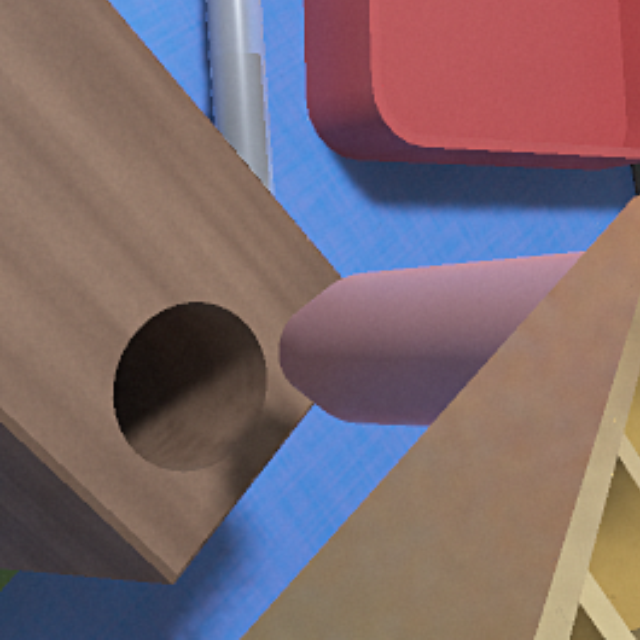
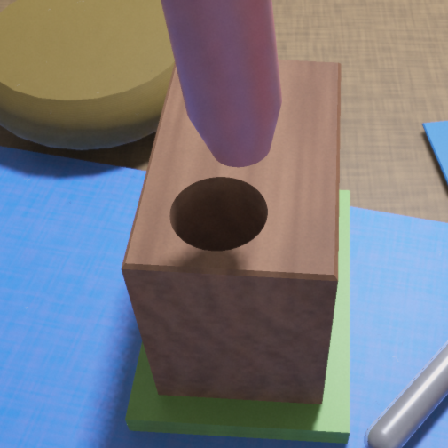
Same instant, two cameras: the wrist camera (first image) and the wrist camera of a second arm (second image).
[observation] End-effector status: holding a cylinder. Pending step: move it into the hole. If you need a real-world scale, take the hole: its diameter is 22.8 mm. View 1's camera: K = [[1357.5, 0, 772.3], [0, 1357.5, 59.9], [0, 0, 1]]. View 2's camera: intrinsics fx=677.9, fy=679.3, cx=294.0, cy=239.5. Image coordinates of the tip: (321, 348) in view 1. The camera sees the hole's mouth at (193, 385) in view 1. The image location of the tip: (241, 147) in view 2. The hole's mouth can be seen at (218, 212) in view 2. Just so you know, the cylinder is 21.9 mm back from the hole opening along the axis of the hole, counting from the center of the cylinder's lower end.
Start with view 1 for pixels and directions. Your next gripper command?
Swing the cylinder's tail end 6° away from the viewer, pivoting on its tip. Shift the cylinder 3.7 mm toward the bottom of the picture and 5.0 mm toward the viewer. Then slide it straight in.
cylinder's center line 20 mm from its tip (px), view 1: (405, 346)
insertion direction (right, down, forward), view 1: [-0.80, 0.17, 0.57]
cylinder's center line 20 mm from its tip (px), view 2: (227, 64)
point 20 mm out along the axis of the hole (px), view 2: (213, 149)
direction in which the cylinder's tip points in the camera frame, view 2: [0.07, 0.67, 0.74]
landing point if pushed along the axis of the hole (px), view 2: (245, 216)
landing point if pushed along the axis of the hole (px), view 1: (227, 355)
